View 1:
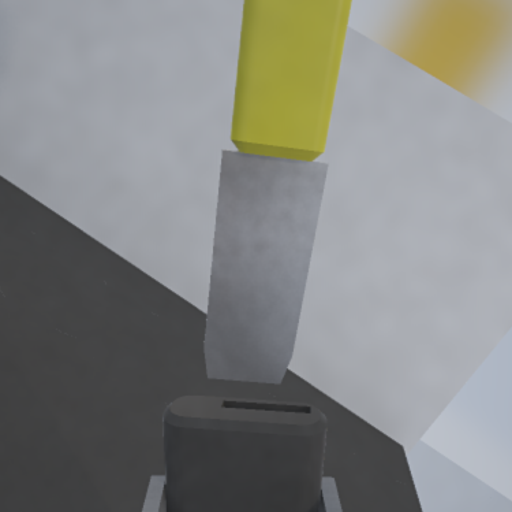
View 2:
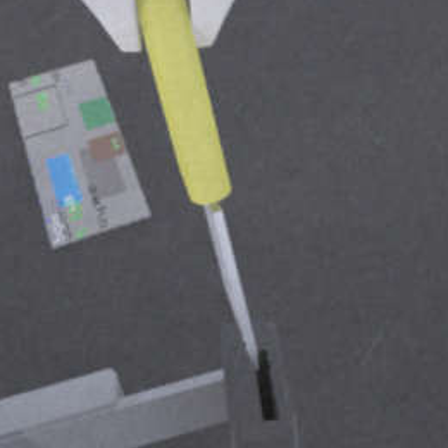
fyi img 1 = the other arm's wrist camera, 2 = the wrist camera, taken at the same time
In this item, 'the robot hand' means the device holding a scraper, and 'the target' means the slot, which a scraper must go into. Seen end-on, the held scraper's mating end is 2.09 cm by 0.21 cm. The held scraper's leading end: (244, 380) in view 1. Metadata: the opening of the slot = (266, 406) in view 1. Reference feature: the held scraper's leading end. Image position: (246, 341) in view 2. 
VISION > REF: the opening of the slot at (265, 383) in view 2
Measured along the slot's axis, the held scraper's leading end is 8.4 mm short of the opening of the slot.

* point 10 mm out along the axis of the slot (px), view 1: (267, 370)
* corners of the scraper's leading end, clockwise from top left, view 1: (207, 375), (279, 381), (280, 384), (207, 378)
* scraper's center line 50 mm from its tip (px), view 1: (275, 159)
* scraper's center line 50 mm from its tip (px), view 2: (206, 185)
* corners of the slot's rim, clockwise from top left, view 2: (252, 351), (267, 349), (279, 419), (263, 421)
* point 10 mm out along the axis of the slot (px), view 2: (261, 351)
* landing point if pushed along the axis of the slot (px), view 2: (250, 368)
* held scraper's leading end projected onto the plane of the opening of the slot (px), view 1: (243, 411)

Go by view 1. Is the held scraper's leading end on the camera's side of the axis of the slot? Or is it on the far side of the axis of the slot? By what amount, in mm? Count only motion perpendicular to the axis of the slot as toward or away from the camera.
camera's side, 2.8 mm

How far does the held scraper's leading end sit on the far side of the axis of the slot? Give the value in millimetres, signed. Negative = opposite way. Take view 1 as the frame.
-2.8

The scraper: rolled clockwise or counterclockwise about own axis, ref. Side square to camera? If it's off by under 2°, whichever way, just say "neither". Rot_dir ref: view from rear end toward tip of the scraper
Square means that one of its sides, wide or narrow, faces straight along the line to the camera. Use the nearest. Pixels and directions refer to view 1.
counterclockwise

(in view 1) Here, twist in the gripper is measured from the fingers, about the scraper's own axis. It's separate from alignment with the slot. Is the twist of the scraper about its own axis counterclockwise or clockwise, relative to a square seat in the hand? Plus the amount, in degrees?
counterclockwise, 10°

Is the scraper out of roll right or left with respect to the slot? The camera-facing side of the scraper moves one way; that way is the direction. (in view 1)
right

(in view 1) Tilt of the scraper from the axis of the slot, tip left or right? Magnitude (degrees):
left, 6°

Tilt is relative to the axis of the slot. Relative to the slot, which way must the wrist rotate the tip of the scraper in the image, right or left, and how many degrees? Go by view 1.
Right, 6 degrees

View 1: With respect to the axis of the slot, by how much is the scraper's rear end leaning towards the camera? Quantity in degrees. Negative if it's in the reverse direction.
6
